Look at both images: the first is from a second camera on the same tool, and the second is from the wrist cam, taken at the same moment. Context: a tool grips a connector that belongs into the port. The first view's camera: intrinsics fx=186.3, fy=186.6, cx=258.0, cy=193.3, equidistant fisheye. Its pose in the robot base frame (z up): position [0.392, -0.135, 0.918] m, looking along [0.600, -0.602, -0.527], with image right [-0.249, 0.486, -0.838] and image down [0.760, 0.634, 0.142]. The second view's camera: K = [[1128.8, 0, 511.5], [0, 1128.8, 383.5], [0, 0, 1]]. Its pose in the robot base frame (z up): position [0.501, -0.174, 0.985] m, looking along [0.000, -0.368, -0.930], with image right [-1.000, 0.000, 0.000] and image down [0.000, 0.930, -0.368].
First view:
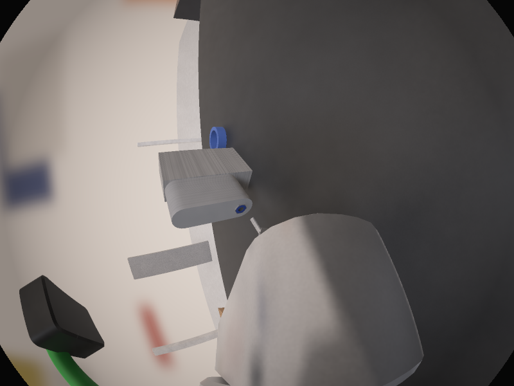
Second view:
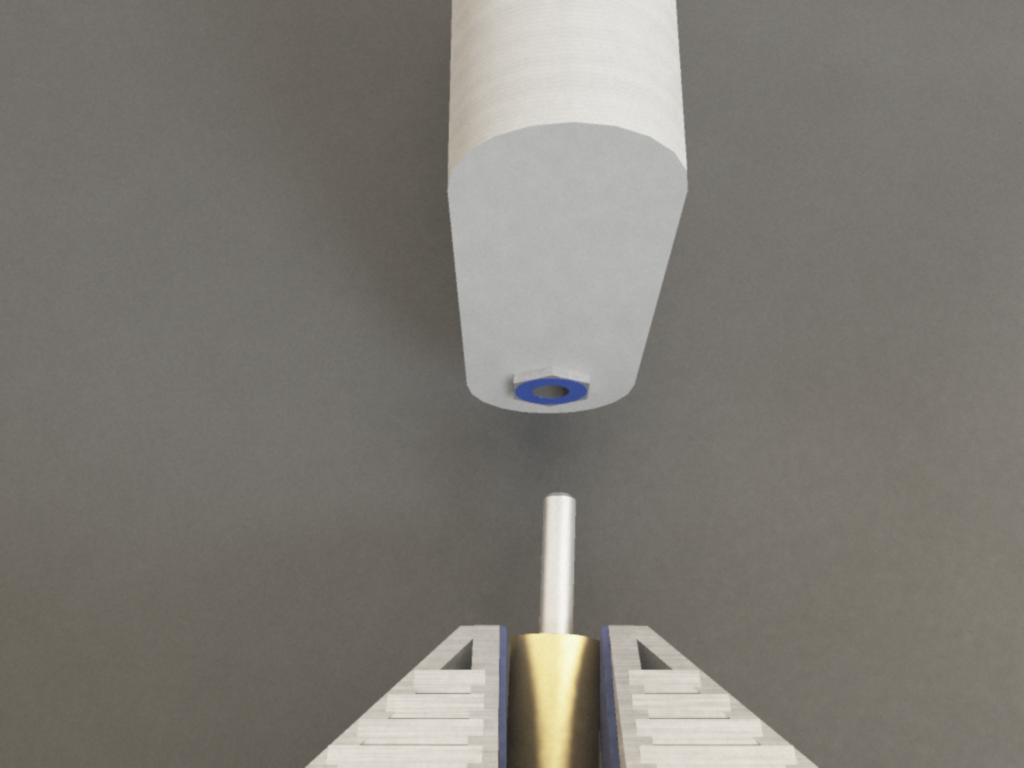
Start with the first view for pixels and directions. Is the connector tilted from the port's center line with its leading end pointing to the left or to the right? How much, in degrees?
Right, 1°
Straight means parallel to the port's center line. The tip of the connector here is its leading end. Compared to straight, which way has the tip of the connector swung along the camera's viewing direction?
Toward the camera
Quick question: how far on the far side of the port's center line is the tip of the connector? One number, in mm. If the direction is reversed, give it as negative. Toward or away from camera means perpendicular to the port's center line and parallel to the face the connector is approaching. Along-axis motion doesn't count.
1
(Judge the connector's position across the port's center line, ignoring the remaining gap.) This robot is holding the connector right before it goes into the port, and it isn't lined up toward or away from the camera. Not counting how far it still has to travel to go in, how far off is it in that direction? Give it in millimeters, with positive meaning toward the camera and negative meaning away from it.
-1 mm
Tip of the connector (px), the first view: [252, 218]
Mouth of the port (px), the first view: [240, 209]
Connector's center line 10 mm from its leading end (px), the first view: [258, 228]
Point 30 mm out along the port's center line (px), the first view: [258, 237]
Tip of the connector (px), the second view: [559, 495]
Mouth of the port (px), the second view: [550, 391]
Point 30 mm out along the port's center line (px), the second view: [554, 631]
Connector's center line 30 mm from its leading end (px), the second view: [552, 746]
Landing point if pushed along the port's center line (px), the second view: [558, 401]
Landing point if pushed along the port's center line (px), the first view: [245, 207]
